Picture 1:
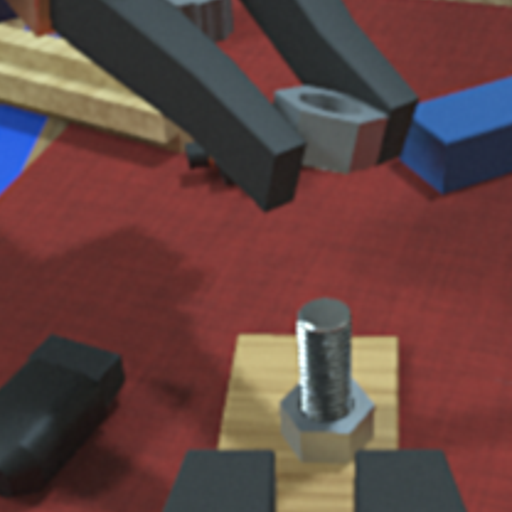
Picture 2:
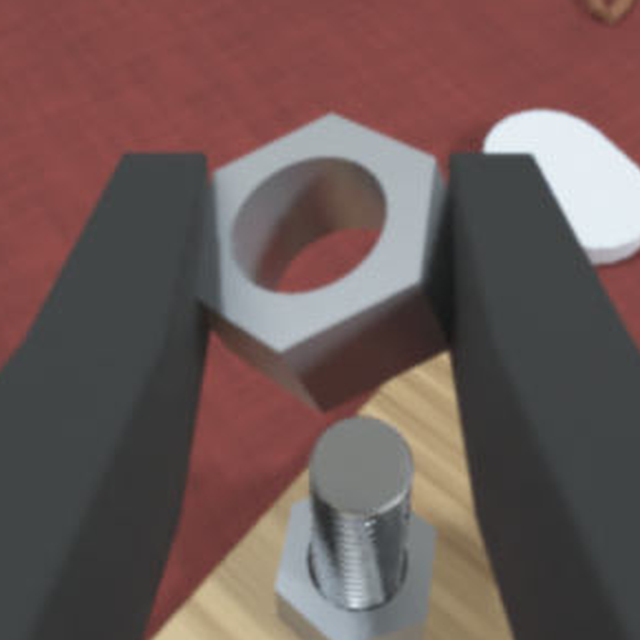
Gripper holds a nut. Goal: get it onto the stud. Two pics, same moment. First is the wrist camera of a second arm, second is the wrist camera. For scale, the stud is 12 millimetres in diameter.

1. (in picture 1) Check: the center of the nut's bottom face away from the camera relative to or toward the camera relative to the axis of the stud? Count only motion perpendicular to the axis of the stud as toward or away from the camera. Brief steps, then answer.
Picture 1: leading end at [320, 154], stud at [324, 313]
Picture 2: leading end at [346, 291], stud at [361, 462]
Let g be the gap along the axis, d the offset away from picture 1's camera, and s the offset to the right in picture 1
s ≈ 0.0 mm
In picture 1 it looks 31.2 mm out along the axis: 0.79 g + 0.61 d = 31.2
In picture 2 it looks 13.4 mm out along the axis: 0.44 g - 0.76 d + 0.48 s = 13.4
Solving: g = 36.7 mm, d = 3.6 mm
So: away

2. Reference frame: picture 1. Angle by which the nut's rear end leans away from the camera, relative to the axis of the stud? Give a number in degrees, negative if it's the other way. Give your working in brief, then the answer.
If it were straight, the nut would be seen about 61° from end-on
It's seen about 73° from end-on
Its rear end leans 73 - 61 = 12° away from the camera, so its leading end points toward the camera
So: +12

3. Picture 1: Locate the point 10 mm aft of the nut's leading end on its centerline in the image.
[331, 104]

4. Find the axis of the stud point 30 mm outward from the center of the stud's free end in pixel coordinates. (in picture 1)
[321, 192]

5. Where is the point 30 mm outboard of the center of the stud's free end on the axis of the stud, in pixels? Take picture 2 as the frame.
[369, 306]

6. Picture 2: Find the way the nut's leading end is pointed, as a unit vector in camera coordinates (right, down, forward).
[0.31, 0.66, 0.68]

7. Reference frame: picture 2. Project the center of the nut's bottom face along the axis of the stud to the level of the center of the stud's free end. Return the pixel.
[342, 487]

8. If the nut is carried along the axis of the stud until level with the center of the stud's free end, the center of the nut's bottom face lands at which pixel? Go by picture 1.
[324, 303]

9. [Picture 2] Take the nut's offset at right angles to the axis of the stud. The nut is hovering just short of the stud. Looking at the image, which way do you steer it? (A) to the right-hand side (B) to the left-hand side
A

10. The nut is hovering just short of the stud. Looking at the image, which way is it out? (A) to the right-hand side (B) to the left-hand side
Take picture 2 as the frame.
B
